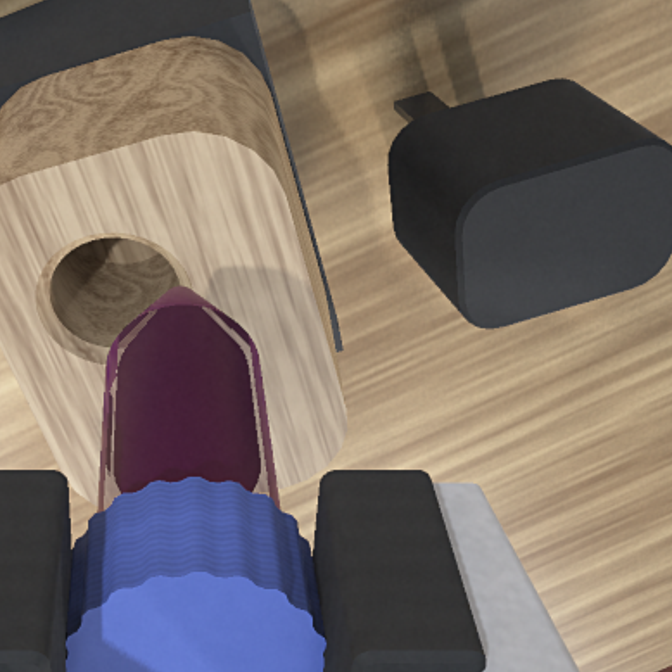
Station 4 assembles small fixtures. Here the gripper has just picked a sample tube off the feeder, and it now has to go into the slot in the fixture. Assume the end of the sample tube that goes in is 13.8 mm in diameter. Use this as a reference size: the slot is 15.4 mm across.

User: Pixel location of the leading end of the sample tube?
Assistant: (180, 301)
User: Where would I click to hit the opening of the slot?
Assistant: (114, 301)
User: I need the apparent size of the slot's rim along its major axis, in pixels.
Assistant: 133
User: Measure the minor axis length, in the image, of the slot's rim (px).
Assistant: 110
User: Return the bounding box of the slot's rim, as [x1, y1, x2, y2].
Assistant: [48, 244, 180, 355]
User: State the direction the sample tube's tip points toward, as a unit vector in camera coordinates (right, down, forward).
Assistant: [-0.01, -0.56, 0.83]
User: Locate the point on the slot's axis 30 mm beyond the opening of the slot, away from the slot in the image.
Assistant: (101, 476)
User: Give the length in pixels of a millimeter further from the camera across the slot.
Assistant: 7.2
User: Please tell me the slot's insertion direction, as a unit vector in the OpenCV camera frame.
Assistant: [0.01, -0.61, 0.79]
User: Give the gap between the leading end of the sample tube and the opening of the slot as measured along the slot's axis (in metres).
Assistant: 0.018
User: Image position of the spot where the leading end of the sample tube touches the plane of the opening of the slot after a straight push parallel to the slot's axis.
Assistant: (180, 211)
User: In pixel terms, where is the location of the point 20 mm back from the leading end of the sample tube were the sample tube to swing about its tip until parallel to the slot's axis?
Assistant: (180, 433)
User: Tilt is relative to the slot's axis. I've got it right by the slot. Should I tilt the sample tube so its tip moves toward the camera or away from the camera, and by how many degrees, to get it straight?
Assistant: Tip toward the camera, 3.4°
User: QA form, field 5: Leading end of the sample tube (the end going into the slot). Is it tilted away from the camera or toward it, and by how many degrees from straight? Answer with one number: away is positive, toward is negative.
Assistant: 3.4°
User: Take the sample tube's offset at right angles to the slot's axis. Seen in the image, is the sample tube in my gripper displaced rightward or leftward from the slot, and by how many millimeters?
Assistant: Rightward, 7 mm
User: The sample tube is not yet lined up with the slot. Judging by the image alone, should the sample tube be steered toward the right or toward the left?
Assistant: Toward the left
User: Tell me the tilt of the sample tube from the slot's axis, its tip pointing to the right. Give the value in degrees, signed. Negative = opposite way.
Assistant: -1.0
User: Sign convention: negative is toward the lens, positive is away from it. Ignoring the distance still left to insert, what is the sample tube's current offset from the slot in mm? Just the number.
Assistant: -12
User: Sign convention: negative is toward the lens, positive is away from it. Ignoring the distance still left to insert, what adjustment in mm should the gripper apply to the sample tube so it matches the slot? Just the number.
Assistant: 12
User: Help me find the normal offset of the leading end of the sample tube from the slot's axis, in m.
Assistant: 0.014
